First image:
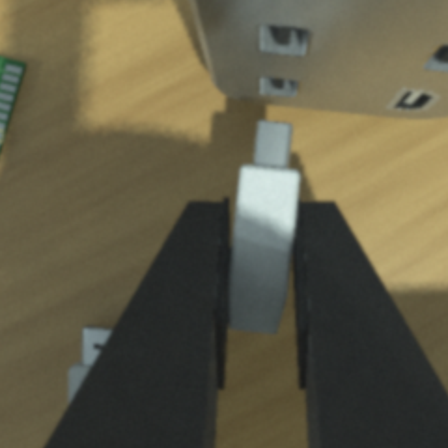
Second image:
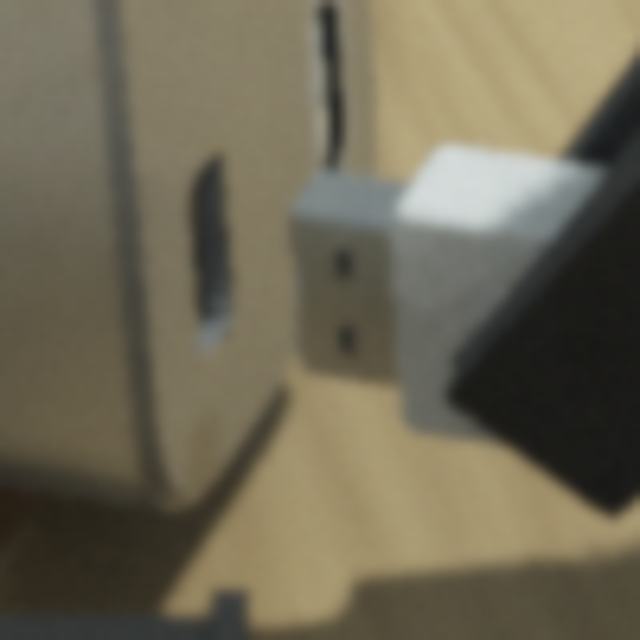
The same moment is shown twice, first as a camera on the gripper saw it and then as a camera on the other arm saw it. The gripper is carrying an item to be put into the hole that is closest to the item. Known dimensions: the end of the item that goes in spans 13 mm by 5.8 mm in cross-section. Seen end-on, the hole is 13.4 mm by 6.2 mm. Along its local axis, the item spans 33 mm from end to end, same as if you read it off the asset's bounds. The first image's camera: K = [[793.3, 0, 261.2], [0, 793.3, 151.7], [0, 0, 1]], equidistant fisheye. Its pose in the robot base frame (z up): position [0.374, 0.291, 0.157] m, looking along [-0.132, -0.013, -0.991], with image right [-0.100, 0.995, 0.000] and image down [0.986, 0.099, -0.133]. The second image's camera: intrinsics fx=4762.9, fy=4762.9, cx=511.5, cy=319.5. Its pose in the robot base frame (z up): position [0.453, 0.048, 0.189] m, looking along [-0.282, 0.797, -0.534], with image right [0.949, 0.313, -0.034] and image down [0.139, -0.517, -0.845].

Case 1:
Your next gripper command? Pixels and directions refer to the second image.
It's lined up and straight, so push it straight in.
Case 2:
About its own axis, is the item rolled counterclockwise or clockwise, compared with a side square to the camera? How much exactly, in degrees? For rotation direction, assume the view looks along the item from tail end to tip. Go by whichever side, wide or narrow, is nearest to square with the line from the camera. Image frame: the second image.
34° counterclockwise
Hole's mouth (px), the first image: (279, 87)
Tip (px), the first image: (274, 127)
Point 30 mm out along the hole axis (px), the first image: (260, 268)
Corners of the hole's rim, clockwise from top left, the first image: (260, 76), (299, 80), (295, 97), (260, 93)
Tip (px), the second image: (309, 271)
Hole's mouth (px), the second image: (211, 255)
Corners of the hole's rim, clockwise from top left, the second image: (221, 143), (235, 318), (201, 367), (186, 190)
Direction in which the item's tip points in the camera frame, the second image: [-0.95, -0.15, 0.28]
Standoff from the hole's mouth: 7 mm
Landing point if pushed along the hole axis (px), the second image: (211, 257)
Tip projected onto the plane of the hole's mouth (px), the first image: (278, 87)
